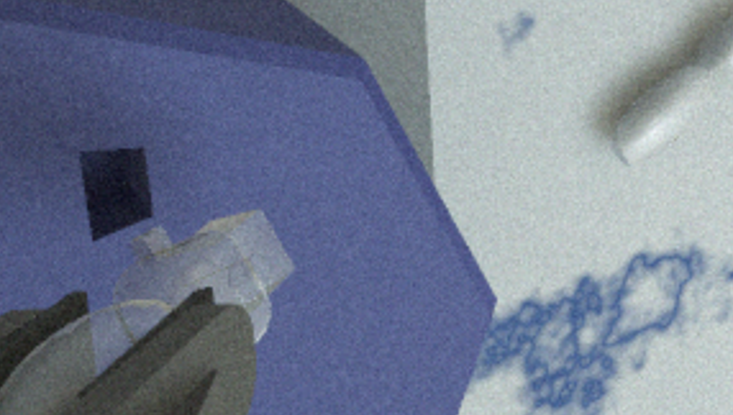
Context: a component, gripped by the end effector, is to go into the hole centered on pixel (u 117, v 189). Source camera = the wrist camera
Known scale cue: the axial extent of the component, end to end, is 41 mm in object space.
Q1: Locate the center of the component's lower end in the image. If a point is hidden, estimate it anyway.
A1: [256, 247]

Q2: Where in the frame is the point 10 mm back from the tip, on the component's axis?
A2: [213, 286]

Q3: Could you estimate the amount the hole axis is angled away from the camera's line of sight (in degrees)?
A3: 28 degrees

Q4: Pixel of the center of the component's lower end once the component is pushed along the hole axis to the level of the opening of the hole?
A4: [214, 199]

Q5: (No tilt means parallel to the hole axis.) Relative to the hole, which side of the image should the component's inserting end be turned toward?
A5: Left

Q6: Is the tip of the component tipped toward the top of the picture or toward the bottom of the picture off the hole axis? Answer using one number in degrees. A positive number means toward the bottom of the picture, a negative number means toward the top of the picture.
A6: 14

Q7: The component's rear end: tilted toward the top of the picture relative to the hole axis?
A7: Yes

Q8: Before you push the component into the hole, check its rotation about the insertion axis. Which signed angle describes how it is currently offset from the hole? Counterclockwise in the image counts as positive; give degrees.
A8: +24°

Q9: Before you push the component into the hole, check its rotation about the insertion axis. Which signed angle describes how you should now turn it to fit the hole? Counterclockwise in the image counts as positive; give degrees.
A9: -24°

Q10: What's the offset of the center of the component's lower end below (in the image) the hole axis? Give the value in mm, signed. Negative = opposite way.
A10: 4.1

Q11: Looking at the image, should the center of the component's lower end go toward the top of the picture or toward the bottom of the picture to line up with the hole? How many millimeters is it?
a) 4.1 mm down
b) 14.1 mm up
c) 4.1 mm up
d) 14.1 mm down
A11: c
